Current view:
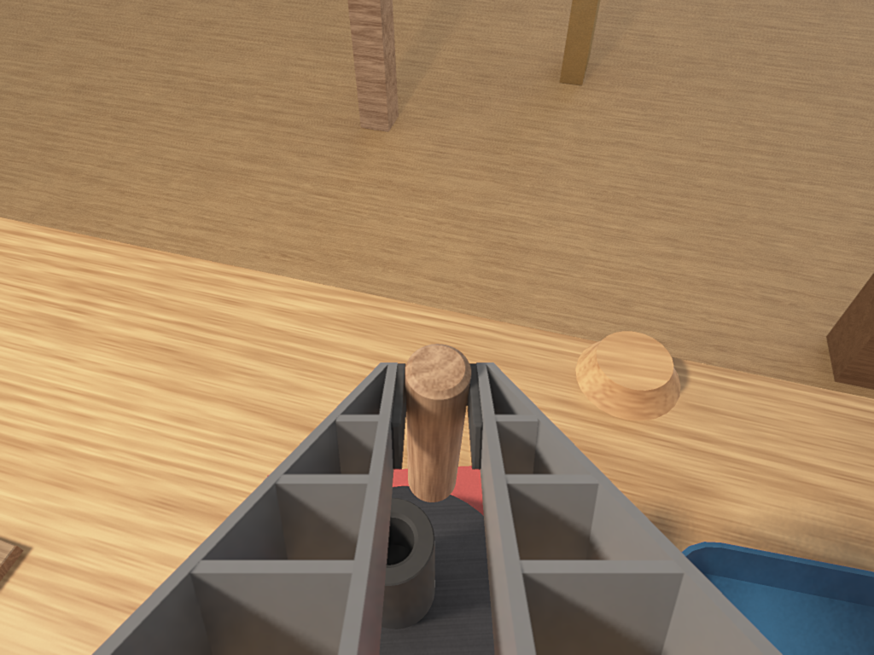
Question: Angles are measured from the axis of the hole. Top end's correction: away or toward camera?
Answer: away
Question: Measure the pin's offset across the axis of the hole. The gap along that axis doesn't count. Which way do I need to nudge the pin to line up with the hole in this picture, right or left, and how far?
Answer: Left, 12.1 mm
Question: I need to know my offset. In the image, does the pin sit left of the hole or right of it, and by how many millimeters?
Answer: Right of it, 12.1 mm
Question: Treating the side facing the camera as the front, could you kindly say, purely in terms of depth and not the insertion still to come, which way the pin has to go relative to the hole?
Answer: Toward the front
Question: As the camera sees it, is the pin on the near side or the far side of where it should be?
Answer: the far side
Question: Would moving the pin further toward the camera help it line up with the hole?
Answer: Yes
